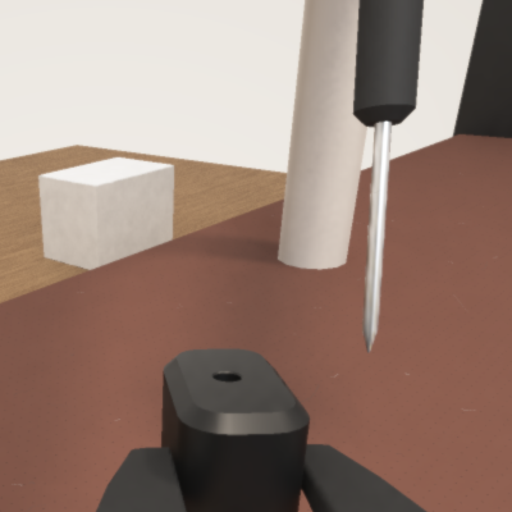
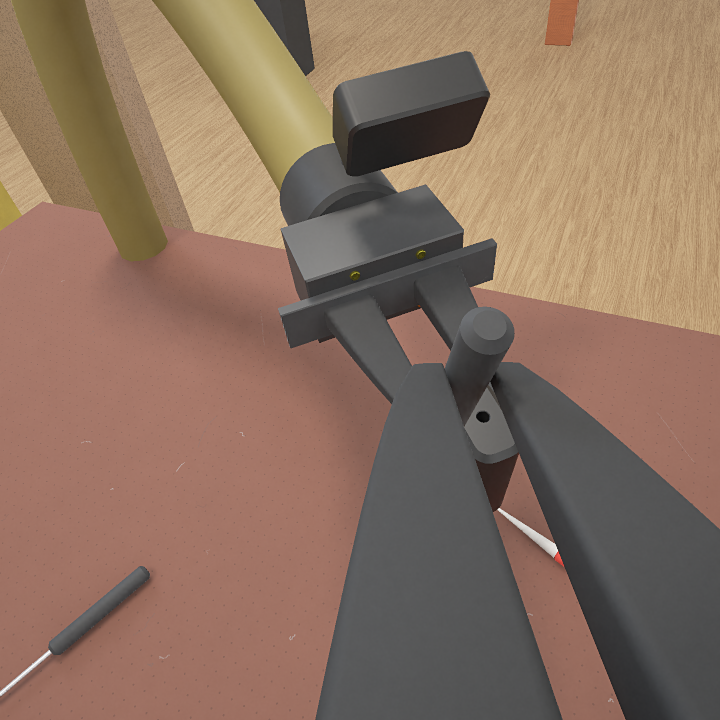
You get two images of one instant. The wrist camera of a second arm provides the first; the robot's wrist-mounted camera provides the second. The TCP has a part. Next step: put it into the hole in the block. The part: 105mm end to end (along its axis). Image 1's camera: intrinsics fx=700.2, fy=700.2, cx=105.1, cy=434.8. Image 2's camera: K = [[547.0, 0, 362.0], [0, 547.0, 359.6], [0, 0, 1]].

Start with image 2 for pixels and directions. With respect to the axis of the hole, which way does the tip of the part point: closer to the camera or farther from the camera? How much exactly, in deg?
Farther, 10 deg
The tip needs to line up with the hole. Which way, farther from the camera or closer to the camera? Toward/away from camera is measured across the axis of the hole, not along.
Farther
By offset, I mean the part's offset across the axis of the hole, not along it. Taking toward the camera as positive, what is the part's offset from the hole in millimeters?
24 mm
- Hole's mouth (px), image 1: (227, 376)
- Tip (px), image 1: (368, 352)
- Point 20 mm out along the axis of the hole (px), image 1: (235, 259)
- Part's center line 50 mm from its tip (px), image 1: (387, 60)
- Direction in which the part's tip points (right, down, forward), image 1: [0.02, 0.98, 0.22]
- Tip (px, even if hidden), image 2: (425, 464)
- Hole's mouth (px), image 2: (483, 416)
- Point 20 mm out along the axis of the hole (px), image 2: (489, 387)
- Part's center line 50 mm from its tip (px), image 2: (446, 420)
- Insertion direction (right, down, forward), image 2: [0.07, 0.59, 0.80]
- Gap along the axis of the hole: 1 mm
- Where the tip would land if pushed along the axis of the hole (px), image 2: (425, 465)
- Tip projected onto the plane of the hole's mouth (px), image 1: (368, 355)
